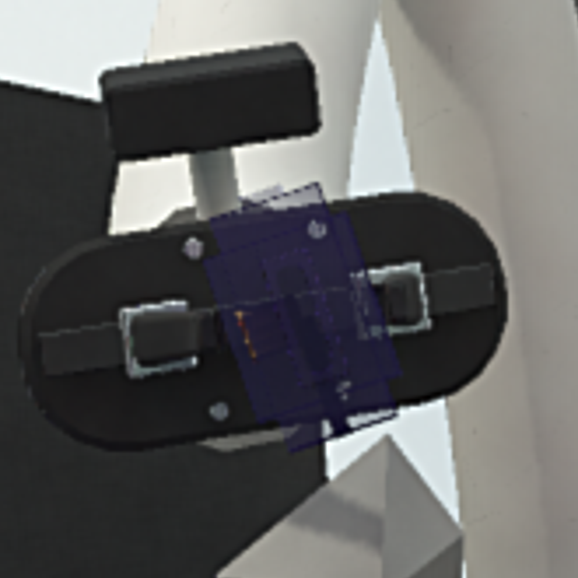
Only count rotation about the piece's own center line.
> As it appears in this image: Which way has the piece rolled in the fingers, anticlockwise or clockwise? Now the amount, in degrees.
Anticlockwise, 10°

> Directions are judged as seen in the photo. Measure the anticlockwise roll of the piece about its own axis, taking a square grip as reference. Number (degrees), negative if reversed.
10
